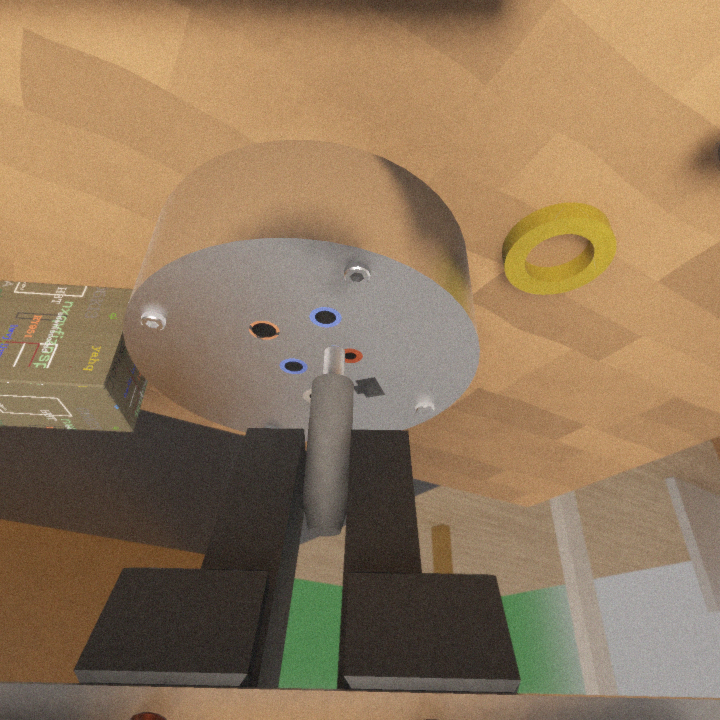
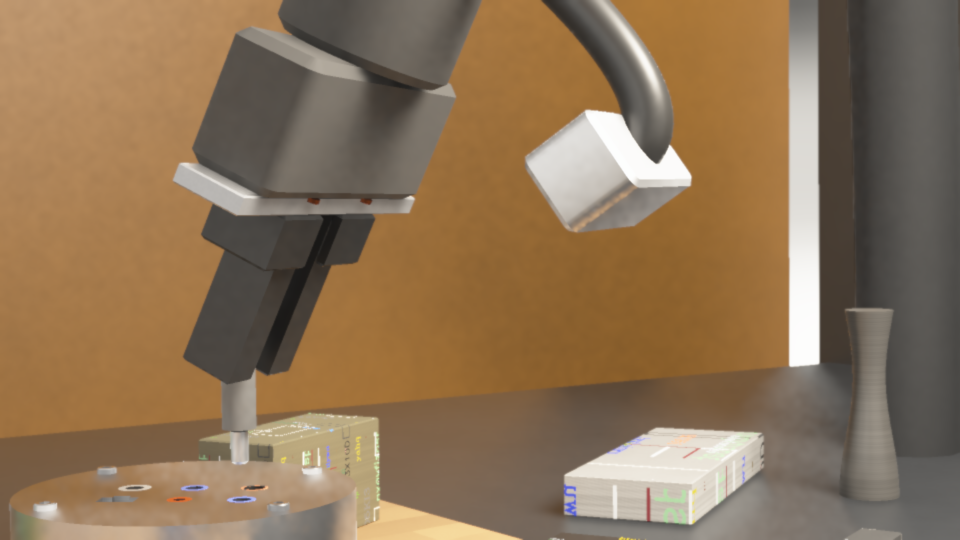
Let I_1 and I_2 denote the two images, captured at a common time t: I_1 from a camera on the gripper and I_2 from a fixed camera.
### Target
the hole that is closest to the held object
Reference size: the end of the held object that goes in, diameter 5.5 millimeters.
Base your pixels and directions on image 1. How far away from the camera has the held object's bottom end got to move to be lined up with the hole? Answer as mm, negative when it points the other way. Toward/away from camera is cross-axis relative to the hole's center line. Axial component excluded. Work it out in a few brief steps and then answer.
Image 1: tip at (335, 349), hole at (325, 317)
Image 2: tip at (239, 463), hole at (241, 499)
Let g be the gap along the axis, d the offset away from image 1's camera, and s the offset to the right in image 1
s ≈ 3.2 mm
In image 1 it looks 8.3 mm out along the axis: 0.78 g + 0.63 d - 0.01 s = 8.3
In image 2 it looks -0.4 mm across the axis (right is positive): -0.8 d - 0.6 s = -0.4
Solving: g = 12.2 mm, d = -1.9 mm
Answer: 1.9
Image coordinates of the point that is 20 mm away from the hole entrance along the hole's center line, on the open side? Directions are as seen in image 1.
(321, 377)
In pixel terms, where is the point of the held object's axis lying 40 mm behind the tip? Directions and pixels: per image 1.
(326, 495)
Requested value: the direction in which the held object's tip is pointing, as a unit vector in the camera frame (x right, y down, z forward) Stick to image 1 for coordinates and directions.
[0.02, -0.83, 0.56]
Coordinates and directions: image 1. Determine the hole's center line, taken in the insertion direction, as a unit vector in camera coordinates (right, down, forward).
[0.02, -0.83, 0.56]
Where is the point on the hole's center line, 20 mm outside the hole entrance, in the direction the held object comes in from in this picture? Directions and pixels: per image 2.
(240, 436)
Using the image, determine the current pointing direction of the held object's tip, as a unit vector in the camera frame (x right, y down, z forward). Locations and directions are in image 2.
[0.01, 1.00, 0.04]
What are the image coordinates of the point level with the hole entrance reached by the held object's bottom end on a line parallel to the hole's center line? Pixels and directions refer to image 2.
(240, 502)
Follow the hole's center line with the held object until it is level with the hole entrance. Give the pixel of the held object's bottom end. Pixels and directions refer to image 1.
(337, 314)
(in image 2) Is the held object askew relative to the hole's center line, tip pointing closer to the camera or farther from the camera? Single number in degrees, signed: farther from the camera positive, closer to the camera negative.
0
